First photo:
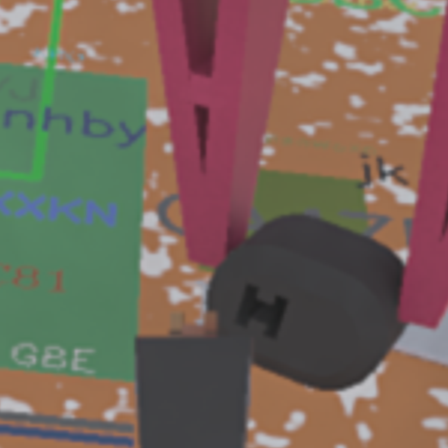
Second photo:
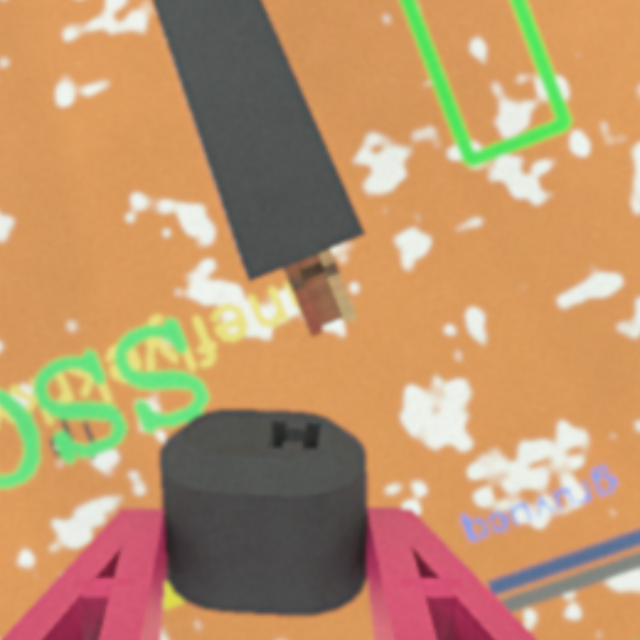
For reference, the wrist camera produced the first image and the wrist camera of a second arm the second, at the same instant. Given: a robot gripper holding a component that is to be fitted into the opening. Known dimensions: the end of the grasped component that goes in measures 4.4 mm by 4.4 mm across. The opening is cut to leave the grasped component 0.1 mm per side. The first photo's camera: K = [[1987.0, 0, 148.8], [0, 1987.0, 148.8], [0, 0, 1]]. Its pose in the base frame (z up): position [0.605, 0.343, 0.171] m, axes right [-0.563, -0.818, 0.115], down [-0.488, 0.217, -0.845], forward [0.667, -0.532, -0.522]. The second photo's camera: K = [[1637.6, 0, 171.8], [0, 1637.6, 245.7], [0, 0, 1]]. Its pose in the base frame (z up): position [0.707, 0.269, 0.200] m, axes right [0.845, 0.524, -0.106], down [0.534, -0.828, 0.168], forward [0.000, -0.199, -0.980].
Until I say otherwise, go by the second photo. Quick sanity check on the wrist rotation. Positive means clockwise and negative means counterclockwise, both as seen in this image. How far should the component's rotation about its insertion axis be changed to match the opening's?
17°
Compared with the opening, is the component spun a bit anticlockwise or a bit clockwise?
anticlockwise
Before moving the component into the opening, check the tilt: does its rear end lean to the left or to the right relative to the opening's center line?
left
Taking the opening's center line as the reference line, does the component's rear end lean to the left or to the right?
left
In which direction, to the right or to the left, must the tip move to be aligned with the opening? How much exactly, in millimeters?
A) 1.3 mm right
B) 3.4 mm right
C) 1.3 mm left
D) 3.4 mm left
D
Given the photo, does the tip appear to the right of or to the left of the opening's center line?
right
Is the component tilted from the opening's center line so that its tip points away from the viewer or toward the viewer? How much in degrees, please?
0°
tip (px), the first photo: (193, 332)
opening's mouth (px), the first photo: (261, 311)
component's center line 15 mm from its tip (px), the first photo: (192, 394)
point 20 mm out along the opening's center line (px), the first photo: (201, 371)
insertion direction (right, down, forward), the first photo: [0.33, -0.20, 0.92]
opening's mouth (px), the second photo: (294, 435)
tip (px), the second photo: (329, 318)
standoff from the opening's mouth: 12.5 mm
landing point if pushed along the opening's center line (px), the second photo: (331, 437)
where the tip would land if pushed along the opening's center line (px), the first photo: (231, 297)
